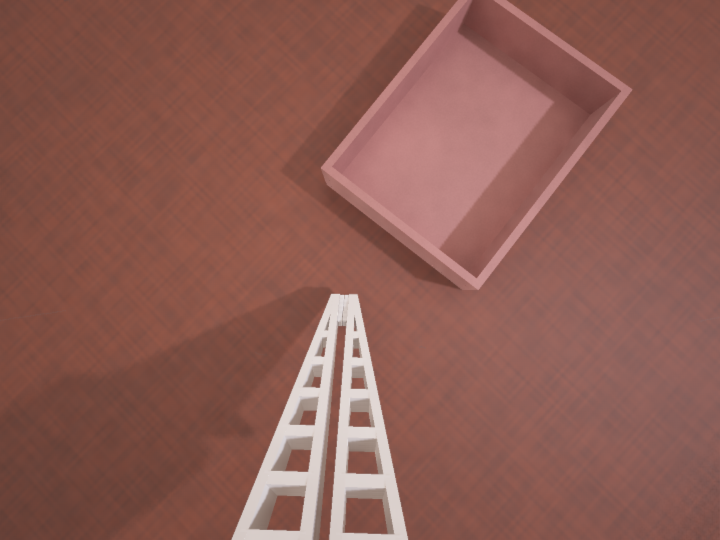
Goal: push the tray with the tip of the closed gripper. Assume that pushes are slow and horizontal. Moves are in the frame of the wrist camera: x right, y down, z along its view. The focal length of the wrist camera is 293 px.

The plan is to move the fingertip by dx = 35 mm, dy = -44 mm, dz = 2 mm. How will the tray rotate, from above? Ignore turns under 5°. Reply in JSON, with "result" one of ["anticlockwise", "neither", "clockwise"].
{"result": "neither"}
